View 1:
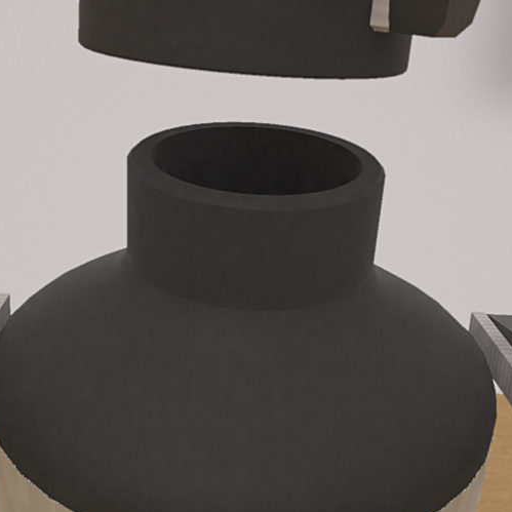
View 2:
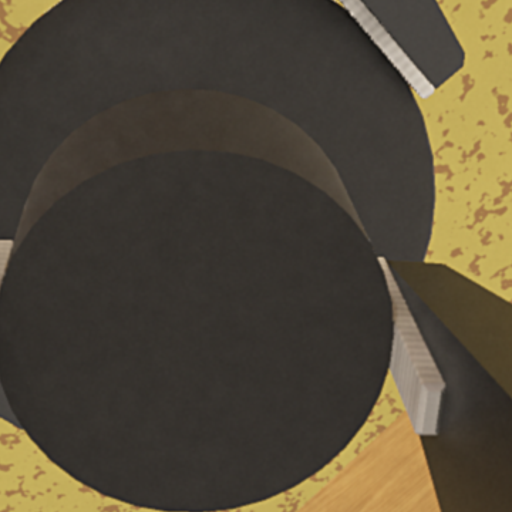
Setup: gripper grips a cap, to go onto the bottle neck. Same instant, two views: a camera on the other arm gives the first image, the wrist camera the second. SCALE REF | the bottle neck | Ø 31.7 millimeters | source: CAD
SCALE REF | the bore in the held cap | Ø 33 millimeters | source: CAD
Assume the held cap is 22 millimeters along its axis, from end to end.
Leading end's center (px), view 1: (243, 55)
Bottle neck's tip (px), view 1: (256, 157)
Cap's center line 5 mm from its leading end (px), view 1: (247, 9)
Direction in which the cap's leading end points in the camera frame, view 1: [-0.08, 0.94, 0.34]
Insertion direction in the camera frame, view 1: [-0.05, 0.90, 0.44]
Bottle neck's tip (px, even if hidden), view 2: (194, 257)
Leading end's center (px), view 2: (188, 253)
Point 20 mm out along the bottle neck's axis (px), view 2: (190, 309)
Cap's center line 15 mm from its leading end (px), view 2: (192, 309)
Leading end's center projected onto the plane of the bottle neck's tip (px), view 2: (190, 223)
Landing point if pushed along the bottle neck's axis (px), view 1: (237, 165)

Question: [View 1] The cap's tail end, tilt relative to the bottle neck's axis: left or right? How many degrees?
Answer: Right, 1°

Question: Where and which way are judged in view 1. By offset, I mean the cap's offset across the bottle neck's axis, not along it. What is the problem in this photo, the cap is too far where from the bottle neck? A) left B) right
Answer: A

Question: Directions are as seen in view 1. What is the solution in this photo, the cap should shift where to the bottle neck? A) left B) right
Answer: B

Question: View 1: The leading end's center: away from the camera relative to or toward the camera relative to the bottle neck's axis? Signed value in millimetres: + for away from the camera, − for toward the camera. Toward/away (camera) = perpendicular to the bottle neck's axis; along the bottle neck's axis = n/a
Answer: -3.5

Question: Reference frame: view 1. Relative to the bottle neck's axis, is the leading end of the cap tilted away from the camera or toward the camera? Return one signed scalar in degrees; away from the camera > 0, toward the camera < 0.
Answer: -6

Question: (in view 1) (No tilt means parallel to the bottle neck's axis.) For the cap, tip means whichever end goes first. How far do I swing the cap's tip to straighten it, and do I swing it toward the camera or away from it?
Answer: 6°, away from the camera

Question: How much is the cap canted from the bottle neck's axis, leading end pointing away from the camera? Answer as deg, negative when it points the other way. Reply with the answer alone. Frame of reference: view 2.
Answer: -6

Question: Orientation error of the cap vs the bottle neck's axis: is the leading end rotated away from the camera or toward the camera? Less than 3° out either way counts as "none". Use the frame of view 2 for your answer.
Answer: Toward
